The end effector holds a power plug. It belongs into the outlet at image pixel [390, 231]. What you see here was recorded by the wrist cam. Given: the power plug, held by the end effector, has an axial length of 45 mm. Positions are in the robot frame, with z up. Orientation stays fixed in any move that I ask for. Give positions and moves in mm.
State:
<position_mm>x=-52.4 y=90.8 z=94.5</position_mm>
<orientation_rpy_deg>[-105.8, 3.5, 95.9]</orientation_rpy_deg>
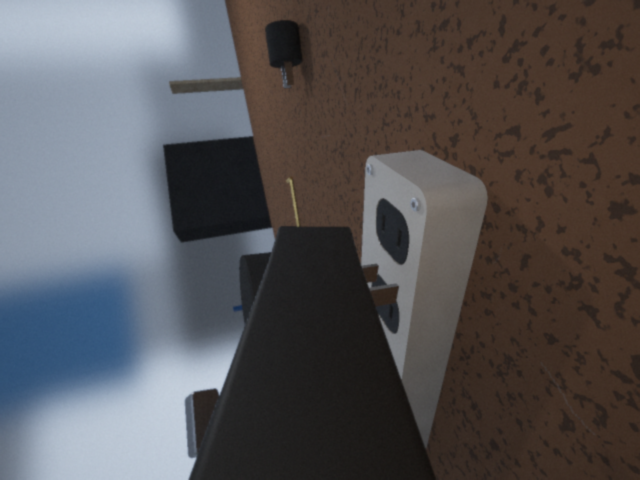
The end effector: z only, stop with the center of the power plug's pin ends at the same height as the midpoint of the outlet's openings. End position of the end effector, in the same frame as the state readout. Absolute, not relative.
x=-52.4 y=90.8 z=83.5
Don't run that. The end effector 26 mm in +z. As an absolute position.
x=-52.4 y=90.8 z=120.5
